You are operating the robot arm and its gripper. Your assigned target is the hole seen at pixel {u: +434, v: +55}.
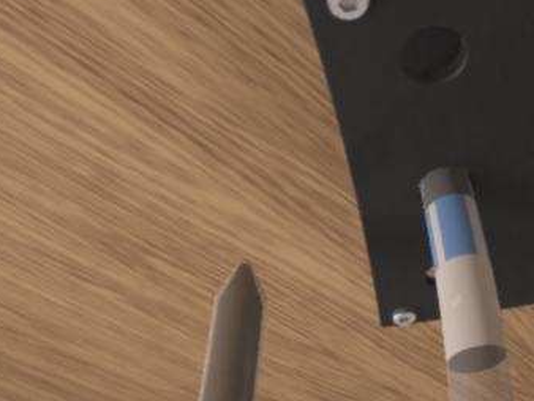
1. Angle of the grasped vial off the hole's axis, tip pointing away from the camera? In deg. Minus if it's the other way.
1
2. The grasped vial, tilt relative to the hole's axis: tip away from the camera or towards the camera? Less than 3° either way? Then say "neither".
neither
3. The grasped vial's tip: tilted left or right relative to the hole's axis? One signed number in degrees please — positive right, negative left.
1
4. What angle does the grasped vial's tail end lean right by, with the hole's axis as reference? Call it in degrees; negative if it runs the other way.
-1
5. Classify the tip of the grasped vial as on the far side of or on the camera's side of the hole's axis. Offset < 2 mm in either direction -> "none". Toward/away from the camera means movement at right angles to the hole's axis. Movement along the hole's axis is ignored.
far side
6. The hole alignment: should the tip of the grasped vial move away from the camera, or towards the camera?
towards
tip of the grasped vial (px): (245, 262)
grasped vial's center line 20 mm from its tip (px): (232, 372)
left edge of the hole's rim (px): (401, 58)
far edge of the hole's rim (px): (433, 83)
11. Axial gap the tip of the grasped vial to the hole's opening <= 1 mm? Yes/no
no
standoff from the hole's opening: 7.3 mm
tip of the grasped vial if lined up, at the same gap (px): (446, 91)
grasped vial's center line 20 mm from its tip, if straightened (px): (235, 373)
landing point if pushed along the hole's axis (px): (247, 227)
